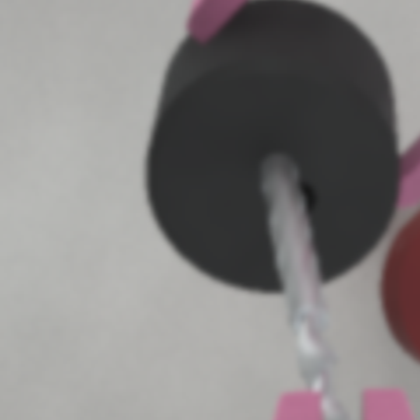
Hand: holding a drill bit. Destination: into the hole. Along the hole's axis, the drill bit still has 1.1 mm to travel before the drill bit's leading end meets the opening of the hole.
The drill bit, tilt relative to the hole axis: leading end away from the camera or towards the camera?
Towards

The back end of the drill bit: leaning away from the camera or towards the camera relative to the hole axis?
Away

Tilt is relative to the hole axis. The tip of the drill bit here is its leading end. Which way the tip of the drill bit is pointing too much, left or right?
It points too much to the left.

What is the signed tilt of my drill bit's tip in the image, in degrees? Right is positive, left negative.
-8°

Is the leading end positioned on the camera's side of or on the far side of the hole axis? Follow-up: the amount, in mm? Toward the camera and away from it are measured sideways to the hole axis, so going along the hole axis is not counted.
Camera's side, 3.4 mm

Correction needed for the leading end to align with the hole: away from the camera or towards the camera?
Away

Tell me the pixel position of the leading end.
[276, 167]

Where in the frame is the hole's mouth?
[297, 198]

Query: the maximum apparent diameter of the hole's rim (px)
38 px

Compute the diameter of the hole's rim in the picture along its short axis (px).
34 px

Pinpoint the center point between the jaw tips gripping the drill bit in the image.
[343, 419]

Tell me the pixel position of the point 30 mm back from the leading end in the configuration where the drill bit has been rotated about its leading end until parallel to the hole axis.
[267, 317]

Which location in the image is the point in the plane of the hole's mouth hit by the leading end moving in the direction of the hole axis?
[277, 162]
